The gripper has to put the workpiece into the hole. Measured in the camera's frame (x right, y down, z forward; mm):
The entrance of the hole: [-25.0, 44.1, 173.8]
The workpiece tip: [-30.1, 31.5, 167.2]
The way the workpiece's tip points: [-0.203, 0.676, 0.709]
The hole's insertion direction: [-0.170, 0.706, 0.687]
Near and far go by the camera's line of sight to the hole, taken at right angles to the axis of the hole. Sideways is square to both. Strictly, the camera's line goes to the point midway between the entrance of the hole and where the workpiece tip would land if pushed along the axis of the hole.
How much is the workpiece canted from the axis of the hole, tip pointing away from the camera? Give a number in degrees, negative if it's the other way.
2.2

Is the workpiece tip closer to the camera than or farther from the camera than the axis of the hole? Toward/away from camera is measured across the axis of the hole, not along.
Farther

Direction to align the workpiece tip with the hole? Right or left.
Right

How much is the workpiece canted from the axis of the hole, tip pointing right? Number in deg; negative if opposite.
-1.9
